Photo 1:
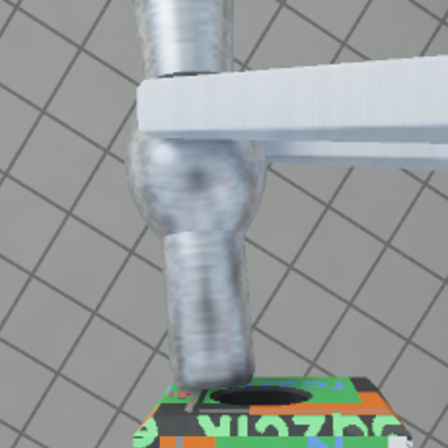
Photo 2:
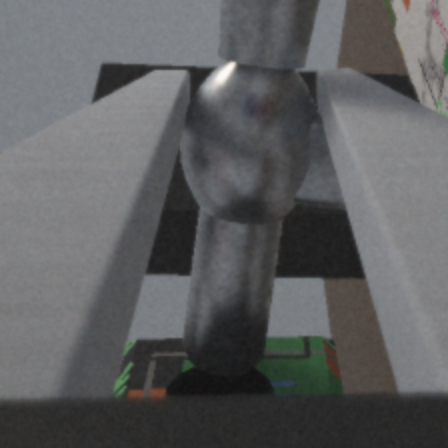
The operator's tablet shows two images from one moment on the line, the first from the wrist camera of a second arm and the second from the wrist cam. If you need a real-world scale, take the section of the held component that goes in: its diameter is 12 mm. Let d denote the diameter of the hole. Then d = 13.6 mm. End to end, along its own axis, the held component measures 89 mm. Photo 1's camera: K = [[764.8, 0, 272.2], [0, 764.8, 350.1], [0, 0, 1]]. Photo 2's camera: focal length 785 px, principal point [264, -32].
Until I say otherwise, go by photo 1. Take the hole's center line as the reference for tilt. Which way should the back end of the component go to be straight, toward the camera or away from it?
Toward the camera, by 8°.

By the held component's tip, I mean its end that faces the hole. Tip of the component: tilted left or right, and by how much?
Right by 4°

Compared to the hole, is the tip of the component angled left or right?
Right.

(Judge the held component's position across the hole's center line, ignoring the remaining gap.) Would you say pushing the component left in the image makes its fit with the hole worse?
Yes

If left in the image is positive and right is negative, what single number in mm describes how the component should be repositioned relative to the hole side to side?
-6.7 mm

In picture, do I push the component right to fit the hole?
Yes
